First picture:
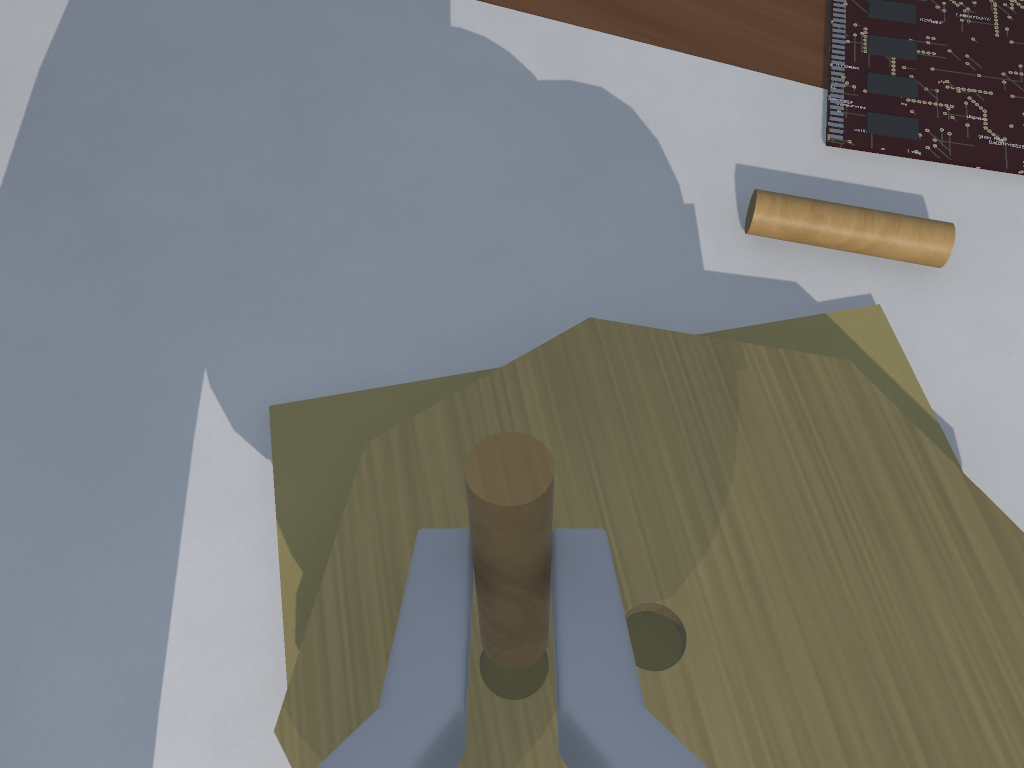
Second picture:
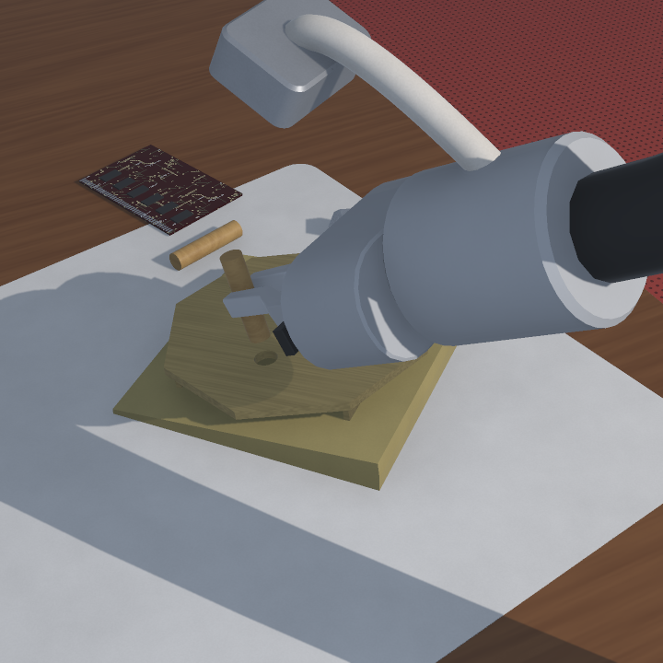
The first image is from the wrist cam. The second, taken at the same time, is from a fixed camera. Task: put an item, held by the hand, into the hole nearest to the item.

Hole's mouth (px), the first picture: [514, 664]
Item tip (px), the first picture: [514, 636]
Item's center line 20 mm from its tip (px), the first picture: [512, 575]
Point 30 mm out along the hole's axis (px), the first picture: [514, 614]
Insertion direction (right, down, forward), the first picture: [0.00, 0.51, 0.86]
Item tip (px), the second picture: [259, 336]
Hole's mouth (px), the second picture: [265, 357]
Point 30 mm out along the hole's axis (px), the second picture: [256, 309]
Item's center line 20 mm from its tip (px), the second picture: [247, 302]
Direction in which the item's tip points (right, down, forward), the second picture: [0.26, 0.82, 0.51]
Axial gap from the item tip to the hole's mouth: 13 mm
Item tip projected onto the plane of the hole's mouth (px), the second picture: [263, 357]
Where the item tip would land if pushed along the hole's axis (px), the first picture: [514, 655]
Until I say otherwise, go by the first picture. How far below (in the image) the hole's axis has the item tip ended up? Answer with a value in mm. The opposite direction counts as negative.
-1
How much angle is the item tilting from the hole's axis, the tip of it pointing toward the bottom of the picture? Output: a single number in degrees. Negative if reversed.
9.9
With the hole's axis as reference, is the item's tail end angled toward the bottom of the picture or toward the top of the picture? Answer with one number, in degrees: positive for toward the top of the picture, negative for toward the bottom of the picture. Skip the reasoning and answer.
9.9
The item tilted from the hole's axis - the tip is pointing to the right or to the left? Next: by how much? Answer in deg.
Right, 0.9 degrees
